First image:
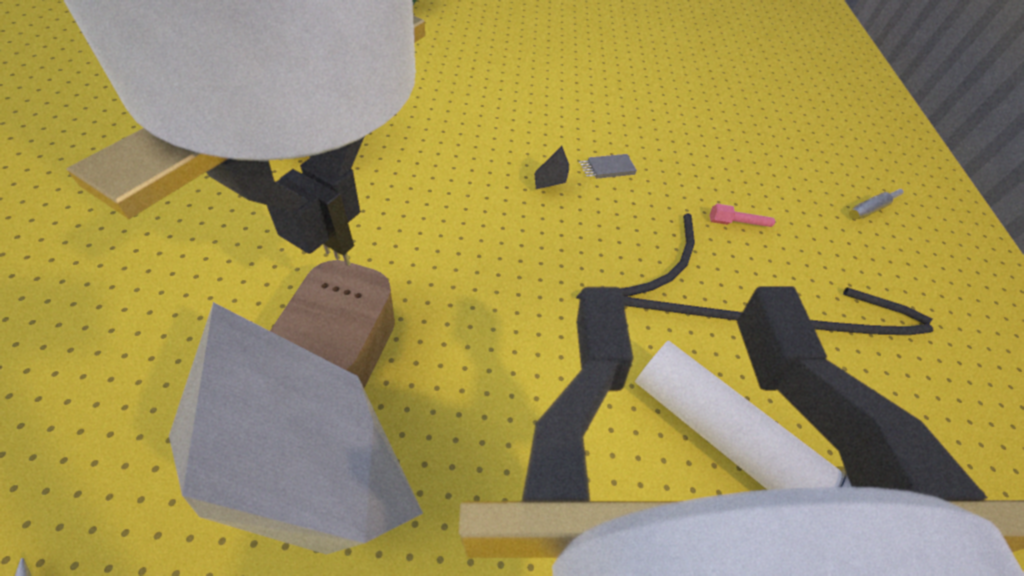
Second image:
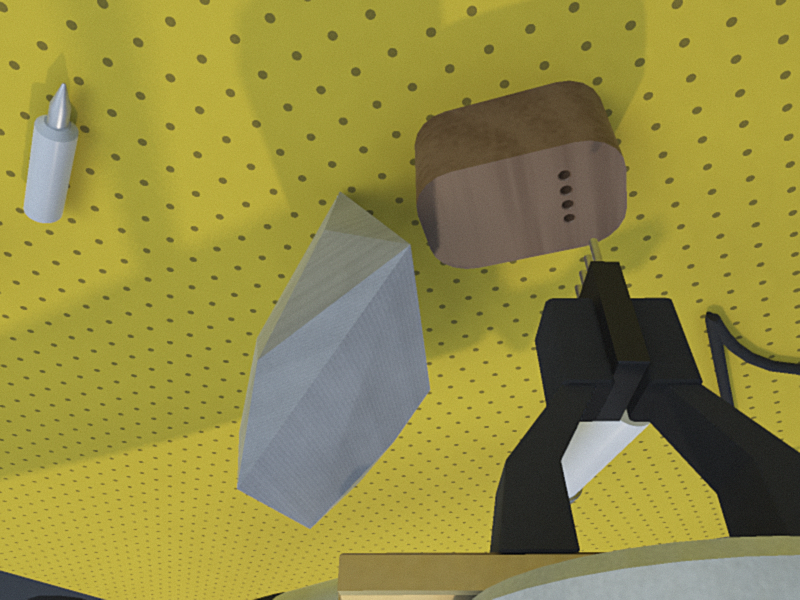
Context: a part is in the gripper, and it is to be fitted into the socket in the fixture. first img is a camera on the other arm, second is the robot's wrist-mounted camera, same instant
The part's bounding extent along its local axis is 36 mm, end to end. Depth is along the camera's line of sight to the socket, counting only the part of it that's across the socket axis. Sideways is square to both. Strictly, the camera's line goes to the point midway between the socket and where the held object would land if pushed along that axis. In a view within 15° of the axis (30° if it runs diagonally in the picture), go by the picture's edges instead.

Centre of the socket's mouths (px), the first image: [341, 290]
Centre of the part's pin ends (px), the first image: [332, 254]
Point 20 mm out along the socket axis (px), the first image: [333, 260]
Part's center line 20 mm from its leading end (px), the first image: [320, 219]
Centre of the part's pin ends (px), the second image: [585, 265]
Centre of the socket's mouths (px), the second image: [567, 197]
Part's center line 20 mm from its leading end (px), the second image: [602, 330]
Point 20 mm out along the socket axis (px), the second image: [581, 252]
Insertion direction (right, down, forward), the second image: [0.00, -0.77, 0.64]
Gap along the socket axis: 23.8 mm
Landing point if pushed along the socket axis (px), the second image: [567, 198]
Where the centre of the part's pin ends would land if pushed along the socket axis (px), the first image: [342, 290]

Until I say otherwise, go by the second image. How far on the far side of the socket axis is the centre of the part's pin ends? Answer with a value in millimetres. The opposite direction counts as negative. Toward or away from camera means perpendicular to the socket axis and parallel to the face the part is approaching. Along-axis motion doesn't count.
0.4

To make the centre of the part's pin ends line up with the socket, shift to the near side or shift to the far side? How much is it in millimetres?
0.4 mm to the near side

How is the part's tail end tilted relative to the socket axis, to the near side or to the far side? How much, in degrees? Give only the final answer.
2.4 degrees to the near side

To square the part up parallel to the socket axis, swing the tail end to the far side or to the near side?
Far side

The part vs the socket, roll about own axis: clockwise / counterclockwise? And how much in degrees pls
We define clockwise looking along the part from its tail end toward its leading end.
16.6 degrees clockwise

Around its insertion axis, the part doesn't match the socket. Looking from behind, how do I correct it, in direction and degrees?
Counter-clockwise by 16.6°

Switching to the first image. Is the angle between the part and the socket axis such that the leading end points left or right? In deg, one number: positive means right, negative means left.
2.2

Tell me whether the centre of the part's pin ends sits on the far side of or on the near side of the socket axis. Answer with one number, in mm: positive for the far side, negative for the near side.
-0.2
